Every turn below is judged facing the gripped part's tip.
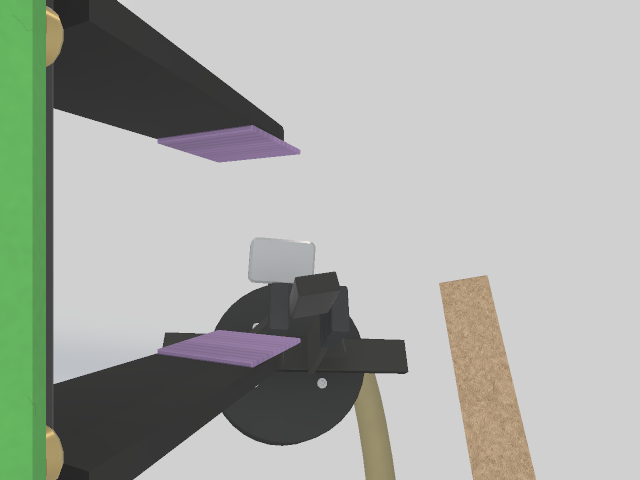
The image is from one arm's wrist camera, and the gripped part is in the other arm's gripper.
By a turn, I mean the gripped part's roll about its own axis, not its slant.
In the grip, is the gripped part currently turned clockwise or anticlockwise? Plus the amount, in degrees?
anticlockwise, 12 degrees
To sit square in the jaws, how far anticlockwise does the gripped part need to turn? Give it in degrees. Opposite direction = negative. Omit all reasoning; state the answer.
-12
